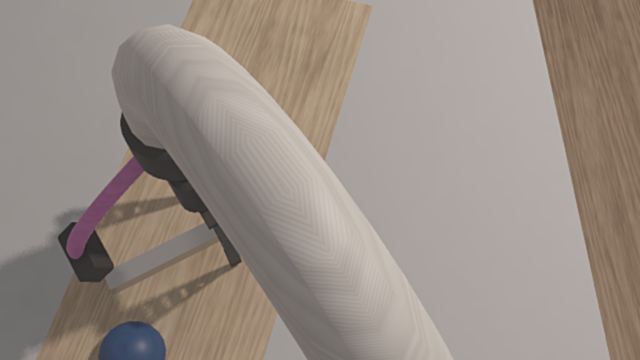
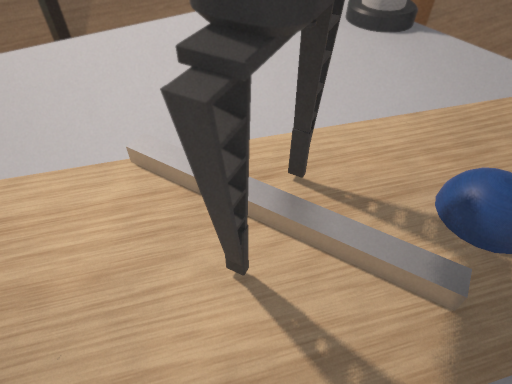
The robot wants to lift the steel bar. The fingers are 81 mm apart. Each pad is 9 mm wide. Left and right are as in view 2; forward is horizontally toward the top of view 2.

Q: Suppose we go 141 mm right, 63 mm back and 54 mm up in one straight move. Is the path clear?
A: Yes.
